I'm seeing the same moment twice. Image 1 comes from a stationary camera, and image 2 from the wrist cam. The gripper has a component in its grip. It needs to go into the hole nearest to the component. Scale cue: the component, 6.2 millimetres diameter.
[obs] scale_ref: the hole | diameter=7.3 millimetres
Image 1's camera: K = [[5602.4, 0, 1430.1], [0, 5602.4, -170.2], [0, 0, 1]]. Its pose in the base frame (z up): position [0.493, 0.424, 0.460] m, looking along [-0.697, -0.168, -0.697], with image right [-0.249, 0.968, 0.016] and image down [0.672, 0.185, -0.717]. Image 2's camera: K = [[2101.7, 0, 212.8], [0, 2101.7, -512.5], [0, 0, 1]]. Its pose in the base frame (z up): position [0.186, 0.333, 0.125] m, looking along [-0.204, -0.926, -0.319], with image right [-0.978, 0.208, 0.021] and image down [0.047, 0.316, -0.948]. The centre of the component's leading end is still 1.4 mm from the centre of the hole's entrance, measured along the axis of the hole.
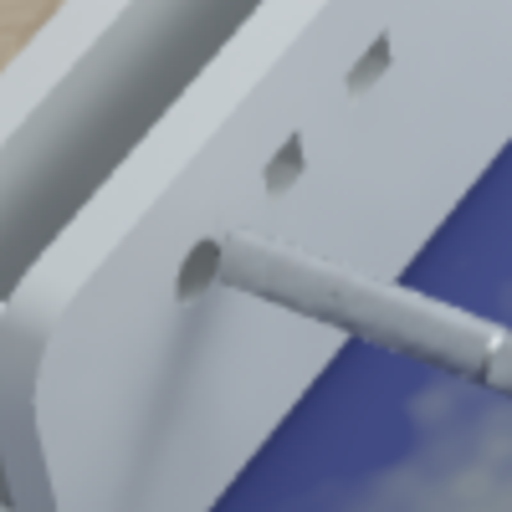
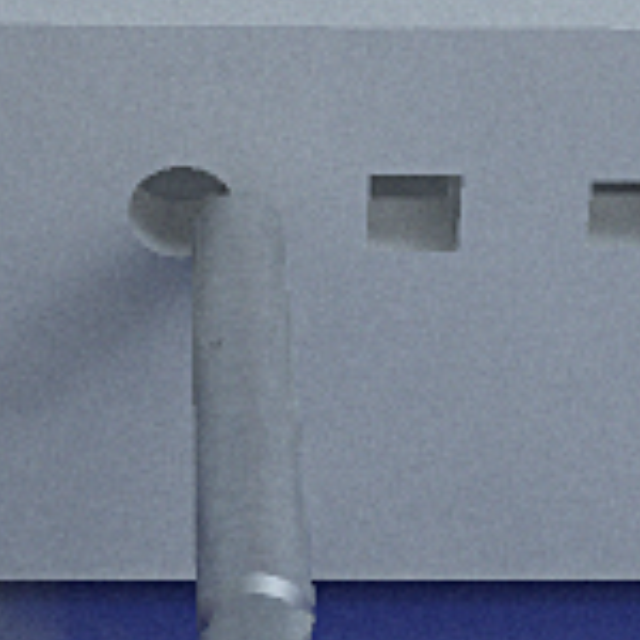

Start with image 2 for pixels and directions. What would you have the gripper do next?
Move the component 4 mm left. Then slide it straight in.

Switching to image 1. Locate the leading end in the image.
(229, 252)

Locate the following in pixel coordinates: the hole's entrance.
(197, 272)

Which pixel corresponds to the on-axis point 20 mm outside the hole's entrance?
(365, 339)

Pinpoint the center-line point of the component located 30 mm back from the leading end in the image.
(483, 352)

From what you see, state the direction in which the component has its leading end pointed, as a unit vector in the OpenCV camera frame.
[-0.90, -0.31, 0.30]

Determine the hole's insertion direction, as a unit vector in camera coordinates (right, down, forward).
[-0.90, -0.31, 0.30]

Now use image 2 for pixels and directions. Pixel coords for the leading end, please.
(237, 226)

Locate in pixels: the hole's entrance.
(181, 212)

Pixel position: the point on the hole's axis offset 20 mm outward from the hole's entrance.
(183, 435)

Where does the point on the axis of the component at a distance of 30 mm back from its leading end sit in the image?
(254, 596)

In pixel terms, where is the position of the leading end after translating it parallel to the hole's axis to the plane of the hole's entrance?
(236, 213)

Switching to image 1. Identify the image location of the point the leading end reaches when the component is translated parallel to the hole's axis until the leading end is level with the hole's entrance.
(218, 247)

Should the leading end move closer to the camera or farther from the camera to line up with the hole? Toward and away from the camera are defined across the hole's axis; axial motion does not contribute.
Closer

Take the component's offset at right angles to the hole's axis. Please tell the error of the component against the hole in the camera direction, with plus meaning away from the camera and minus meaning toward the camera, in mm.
+2 mm
